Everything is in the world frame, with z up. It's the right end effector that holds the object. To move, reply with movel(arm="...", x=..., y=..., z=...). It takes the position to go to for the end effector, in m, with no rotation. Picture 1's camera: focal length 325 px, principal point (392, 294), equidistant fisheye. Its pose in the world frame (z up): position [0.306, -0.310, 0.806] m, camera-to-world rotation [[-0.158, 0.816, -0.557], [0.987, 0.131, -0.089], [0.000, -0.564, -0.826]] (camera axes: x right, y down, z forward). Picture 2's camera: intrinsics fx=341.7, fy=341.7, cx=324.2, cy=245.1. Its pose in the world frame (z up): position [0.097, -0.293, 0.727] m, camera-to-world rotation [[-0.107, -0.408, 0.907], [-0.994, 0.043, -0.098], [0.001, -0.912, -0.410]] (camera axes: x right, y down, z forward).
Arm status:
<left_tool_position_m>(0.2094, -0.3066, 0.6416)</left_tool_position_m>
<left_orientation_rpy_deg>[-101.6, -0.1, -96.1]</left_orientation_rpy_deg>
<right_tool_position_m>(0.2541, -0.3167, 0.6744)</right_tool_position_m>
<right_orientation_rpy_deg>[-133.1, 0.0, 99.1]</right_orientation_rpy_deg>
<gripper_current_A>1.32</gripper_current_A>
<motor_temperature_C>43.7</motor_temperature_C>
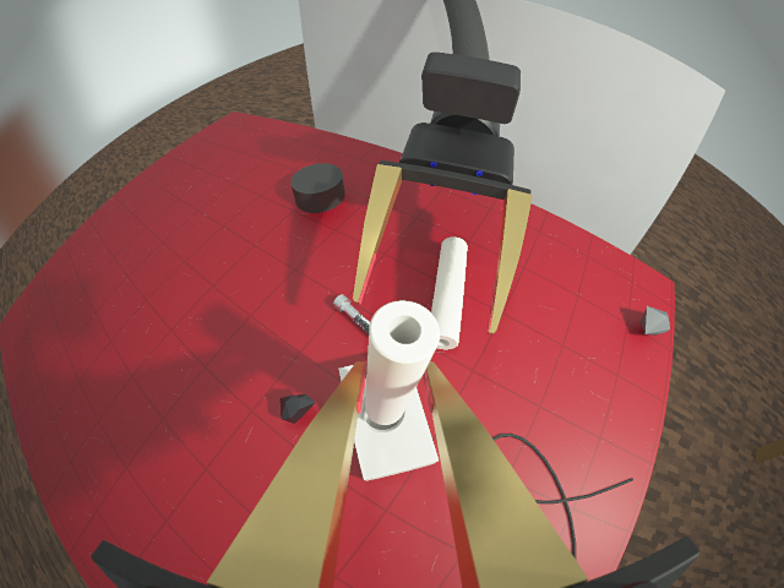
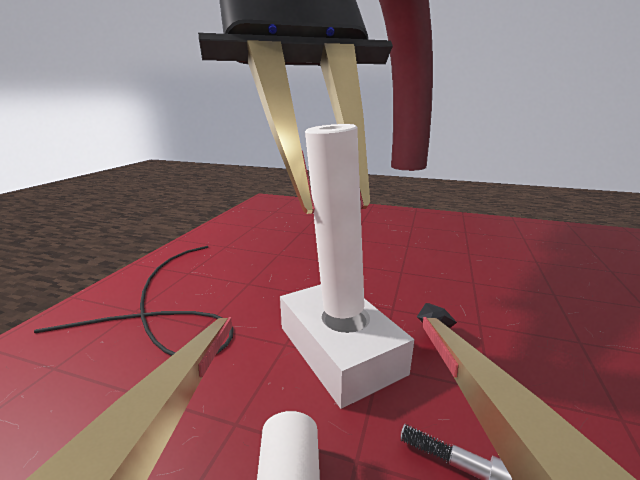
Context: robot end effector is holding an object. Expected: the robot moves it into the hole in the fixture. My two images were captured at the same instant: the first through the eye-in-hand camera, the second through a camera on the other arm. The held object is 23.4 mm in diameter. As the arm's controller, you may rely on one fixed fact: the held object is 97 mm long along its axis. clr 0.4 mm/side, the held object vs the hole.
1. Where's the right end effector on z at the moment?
0.6744

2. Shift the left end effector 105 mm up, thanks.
movel(arm="left", x=0.2094, y=-0.3066, z=0.7466)
